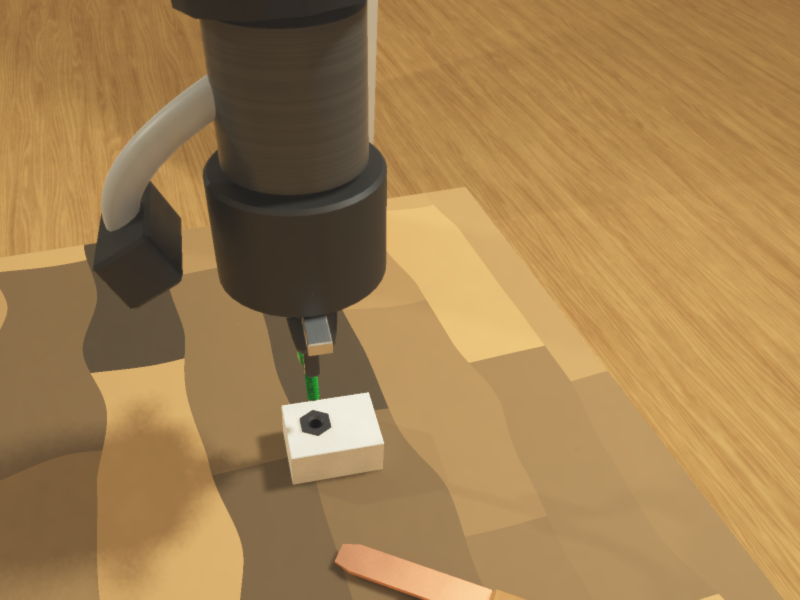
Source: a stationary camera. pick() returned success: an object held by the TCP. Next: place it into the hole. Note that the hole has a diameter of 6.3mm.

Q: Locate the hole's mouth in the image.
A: (315, 422)
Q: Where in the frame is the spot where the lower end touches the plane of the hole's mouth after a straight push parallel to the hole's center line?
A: (314, 423)
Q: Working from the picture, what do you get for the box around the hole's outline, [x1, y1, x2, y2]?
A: [309, 417, 321, 426]
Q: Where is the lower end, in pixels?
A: (313, 397)
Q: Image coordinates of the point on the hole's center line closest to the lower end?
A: (314, 396)
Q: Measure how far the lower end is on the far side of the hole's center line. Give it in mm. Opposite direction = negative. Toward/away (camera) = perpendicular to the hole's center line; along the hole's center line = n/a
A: -0.7
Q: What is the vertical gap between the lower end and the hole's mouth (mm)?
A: 19.1 mm
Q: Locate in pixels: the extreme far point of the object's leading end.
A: (313, 393)
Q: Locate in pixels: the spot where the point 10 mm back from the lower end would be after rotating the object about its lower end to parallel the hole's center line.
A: (313, 383)
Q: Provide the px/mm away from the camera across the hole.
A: 1.5
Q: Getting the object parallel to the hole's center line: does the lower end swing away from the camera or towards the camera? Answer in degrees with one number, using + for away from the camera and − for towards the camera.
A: +2.5
